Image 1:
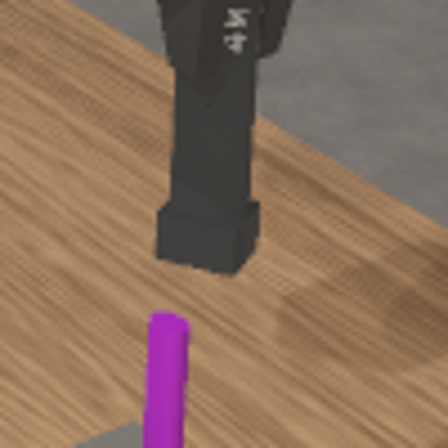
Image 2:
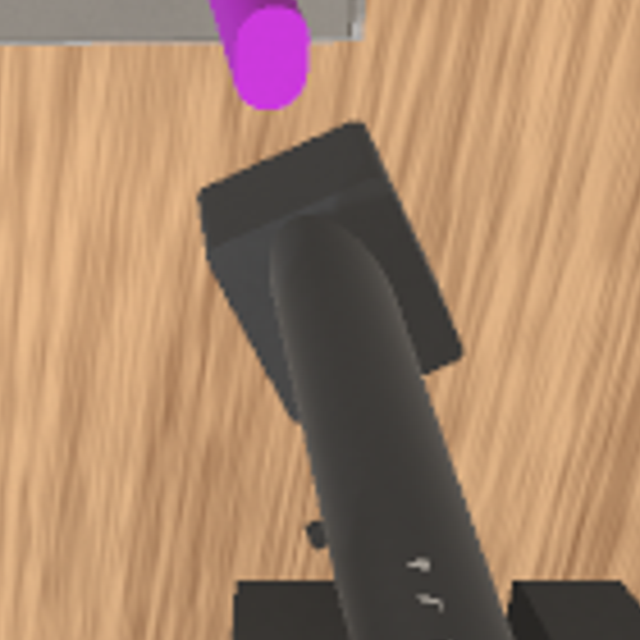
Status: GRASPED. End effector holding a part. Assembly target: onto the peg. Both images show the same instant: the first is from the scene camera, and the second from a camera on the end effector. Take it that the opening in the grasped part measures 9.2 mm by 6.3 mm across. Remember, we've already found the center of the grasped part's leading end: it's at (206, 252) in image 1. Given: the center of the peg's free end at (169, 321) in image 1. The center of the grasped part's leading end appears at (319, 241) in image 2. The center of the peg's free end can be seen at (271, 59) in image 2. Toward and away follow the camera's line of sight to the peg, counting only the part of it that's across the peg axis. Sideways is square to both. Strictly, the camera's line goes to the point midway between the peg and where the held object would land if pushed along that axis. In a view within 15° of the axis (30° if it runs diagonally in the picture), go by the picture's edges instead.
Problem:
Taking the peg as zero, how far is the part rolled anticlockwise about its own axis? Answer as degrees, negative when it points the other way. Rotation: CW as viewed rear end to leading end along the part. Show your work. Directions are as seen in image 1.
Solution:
Across its leading end, its midline runs from (166, 243) to (247, 262)
Matched to the peg, that would run from (178, 235) to (235, 270)
So it's rolled about 27° anticlockwise
=> 27
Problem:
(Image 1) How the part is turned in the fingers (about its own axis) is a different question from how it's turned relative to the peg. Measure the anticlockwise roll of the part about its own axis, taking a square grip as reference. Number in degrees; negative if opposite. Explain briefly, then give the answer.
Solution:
Across its leading end, its midline runs from (166, 243) to (247, 262)
Square in the fingers, that would run from (178, 235) to (235, 270)
So it's rolled about 27° anticlockwise
=> 27
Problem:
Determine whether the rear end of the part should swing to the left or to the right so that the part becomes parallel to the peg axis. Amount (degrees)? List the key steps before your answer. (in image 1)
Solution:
Leading end at (206, 252)
30 mm back along its center line: (214, 108)
If it were straight, that would be at (215, 106)
The difference has a component of 1.7 px to the left
At about 5.55 px/mm, that's 1.7 / 5.55 = 0.3 mm
Its rear end leans asin(0.3 / 30) = 1° that way, so its leading end points to the right
=> 1° right
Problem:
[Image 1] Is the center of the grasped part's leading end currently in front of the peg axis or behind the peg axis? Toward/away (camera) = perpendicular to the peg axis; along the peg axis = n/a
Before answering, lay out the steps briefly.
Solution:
Image 1: leading end at (206, 252), peg at (169, 321)
Image 2: leading end at (319, 241), peg at (271, 59)
Let g be the gap along the axis, d the offset away from image 1's camera, and s the offset to the right in image 1
s ≈ 6.2 mm
In image 1 it looks 13.1 mm out along the axis: 0.87 g + 0.5 d = 13.1
In image 2 it looks -1.4 mm across the axis (right is positive): 0.91 d + 0.42 s = -1.4
Solving: g = 17.6 mm, d = -4.4 mm
=> in front
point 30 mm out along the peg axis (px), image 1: (177, 181)
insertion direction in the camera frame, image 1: [-0.03, 0.89, 0.45]
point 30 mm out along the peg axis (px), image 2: (334, 227)
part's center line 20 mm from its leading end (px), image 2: (360, 389)
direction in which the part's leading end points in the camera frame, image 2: [0.00, -0.51, 0.86]
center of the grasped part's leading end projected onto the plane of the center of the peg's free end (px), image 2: (285, 142)
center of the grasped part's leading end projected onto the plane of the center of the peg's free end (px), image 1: (201, 335)
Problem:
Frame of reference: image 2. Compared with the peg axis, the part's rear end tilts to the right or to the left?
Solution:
left
